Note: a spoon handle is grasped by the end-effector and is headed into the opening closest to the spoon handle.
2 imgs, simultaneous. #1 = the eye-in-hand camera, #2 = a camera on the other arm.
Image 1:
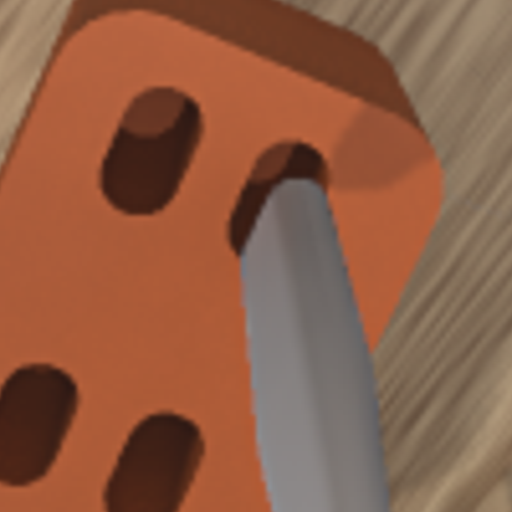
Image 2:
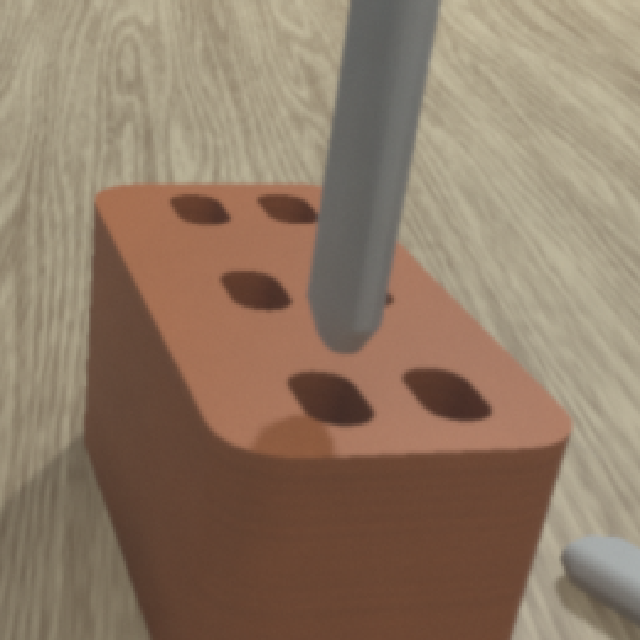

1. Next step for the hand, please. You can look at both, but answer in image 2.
It's lined up and straight, so slide it straight in.
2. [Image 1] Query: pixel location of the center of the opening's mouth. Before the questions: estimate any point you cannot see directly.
(278, 204)
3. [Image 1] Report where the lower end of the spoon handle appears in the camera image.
(283, 225)
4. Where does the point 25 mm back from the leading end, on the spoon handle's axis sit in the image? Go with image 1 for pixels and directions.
(297, 304)
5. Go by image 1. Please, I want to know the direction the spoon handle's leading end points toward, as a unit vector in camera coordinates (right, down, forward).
[-0.10, -0.20, 0.97]
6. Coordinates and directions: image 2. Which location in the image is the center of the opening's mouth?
(330, 397)
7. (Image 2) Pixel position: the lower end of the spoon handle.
(338, 340)
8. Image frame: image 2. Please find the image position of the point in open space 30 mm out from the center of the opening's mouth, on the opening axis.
(371, 149)
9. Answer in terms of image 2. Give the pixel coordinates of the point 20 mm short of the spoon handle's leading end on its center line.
(366, 172)
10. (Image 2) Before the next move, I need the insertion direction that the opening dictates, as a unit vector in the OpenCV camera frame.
[-0.05, 0.82, 0.57]
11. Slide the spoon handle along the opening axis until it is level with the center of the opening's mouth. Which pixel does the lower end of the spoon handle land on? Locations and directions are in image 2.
(328, 397)
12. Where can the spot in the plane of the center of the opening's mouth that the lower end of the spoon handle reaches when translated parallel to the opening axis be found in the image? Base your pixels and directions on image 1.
(280, 205)
